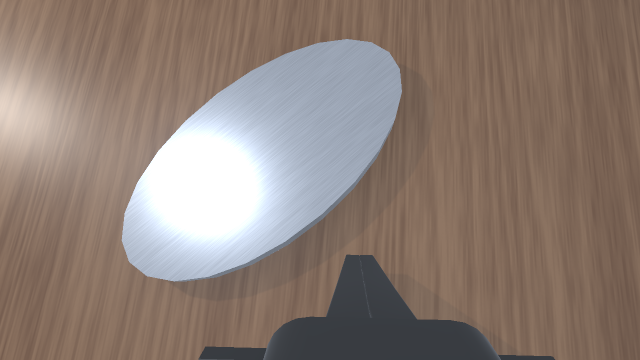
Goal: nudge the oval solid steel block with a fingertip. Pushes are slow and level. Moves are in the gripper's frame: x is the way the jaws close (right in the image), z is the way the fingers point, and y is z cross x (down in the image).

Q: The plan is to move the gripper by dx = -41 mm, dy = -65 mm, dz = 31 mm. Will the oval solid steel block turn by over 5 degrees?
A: Yes
